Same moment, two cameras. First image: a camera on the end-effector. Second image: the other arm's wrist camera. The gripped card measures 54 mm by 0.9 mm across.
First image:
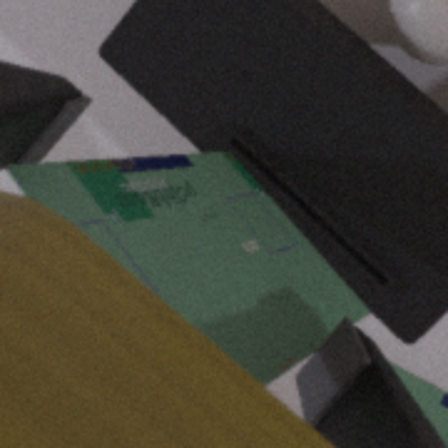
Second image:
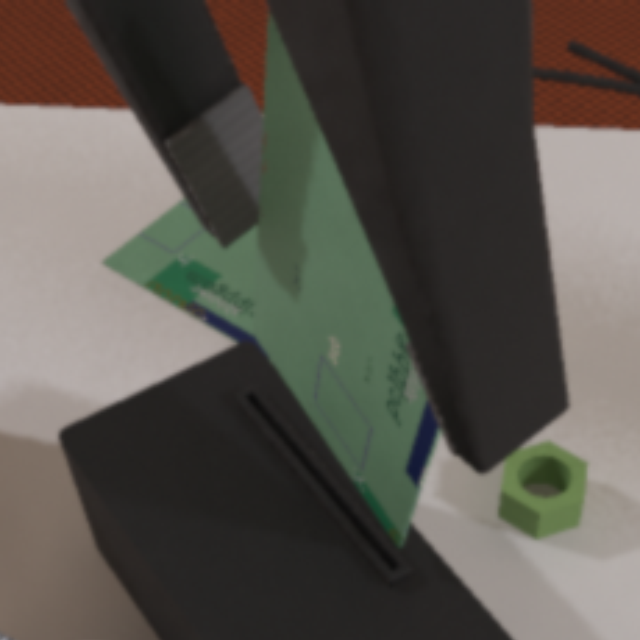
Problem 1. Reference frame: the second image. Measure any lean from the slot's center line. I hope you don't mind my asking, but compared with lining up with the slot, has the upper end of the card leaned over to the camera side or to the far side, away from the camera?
Camera side
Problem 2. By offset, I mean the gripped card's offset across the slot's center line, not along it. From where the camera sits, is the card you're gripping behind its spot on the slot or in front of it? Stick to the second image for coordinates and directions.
Behind
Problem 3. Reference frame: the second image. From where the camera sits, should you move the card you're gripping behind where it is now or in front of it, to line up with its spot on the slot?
In front
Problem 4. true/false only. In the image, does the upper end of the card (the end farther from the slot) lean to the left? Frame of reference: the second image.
false
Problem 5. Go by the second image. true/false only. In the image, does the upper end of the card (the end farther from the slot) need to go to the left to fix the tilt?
true
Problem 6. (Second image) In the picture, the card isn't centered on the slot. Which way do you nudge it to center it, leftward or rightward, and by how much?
Leftward, 2.0 mm
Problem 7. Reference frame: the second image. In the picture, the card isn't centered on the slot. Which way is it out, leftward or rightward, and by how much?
Rightward, 2.0 mm
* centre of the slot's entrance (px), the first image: (306, 209)
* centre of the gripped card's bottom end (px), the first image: (295, 228)
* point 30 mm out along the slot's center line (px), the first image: (282, 245)
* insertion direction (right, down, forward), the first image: [0.29, -0.08, 0.95]
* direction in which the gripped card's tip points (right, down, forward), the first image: [0.46, 0.08, 0.89]
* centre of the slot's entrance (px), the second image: (318, 476)
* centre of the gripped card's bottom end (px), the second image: (325, 437)
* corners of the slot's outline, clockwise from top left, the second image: (245, 396), (253, 392), (399, 564), (390, 569)
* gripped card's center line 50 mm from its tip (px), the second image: (352, 277)
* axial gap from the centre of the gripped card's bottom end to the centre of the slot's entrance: 9.0 mm
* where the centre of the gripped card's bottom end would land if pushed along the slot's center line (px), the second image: (327, 467)
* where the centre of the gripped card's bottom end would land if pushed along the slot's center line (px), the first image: (302, 218)
